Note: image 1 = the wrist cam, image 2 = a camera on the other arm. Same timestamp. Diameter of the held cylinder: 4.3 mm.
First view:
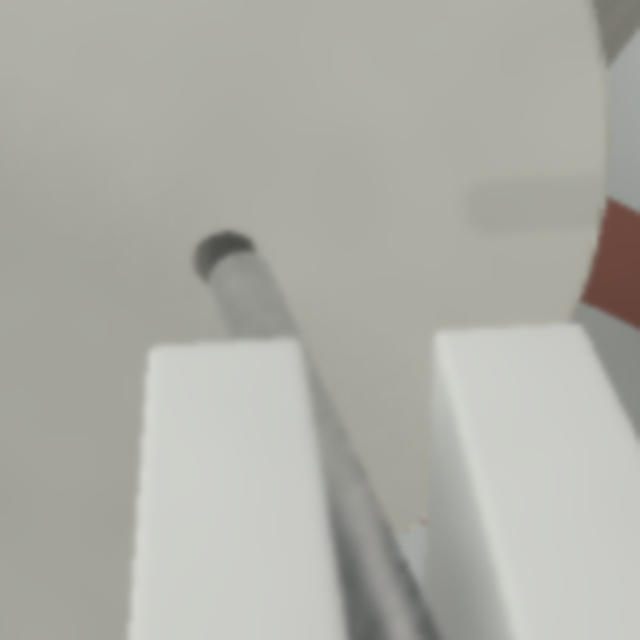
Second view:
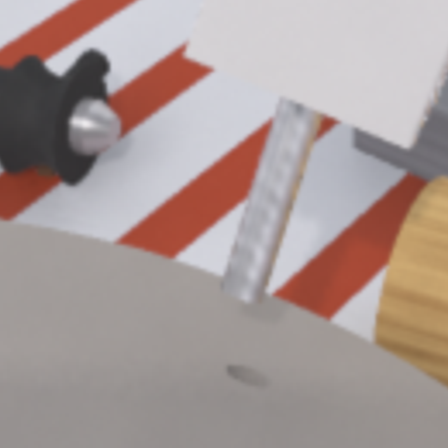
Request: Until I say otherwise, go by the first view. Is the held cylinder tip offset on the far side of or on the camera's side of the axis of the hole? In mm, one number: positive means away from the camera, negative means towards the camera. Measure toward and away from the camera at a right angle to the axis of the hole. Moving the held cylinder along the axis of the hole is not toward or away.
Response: -3.3

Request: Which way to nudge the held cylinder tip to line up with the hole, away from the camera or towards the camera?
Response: away

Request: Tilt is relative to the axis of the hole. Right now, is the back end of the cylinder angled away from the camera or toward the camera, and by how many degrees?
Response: Toward the camera, 2 degrees

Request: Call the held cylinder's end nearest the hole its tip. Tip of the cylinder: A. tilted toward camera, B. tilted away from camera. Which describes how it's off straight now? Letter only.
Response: B
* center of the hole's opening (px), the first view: (225, 259)
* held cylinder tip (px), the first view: (240, 281)
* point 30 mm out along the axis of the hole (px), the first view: (290, 584)
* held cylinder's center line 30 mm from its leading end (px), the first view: (380, 607)
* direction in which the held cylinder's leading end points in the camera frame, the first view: [-0.21, -0.35, 0.91]
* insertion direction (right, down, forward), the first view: [-0.11, -0.40, 0.91]
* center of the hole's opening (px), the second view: (248, 375)
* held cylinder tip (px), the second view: (241, 294)
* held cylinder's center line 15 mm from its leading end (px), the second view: (289, 144)
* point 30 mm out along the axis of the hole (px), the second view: (357, 85)
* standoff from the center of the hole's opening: 7.2 mm
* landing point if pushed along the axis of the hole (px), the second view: (216, 362)
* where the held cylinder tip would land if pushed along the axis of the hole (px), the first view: (227, 218)
